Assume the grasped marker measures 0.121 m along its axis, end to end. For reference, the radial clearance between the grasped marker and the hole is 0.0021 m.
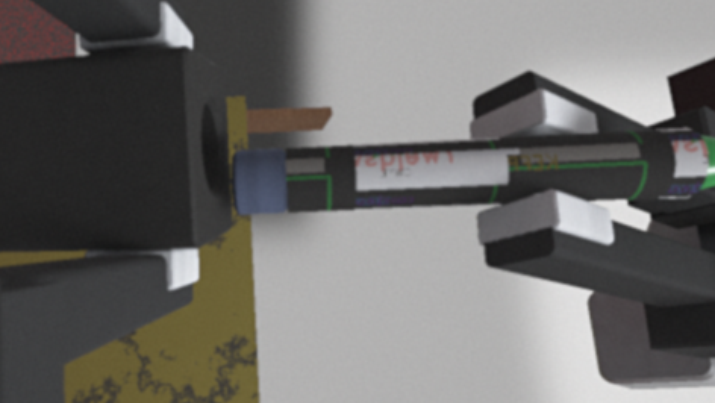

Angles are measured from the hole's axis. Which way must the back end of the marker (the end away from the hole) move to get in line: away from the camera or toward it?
Toward it
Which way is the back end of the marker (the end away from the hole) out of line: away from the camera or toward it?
Away from the camera
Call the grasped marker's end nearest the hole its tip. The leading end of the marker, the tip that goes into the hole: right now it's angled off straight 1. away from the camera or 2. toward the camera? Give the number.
2
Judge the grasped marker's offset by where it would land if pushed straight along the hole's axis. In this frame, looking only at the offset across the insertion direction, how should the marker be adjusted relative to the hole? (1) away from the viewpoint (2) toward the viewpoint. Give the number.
2
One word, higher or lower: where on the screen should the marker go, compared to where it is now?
higher
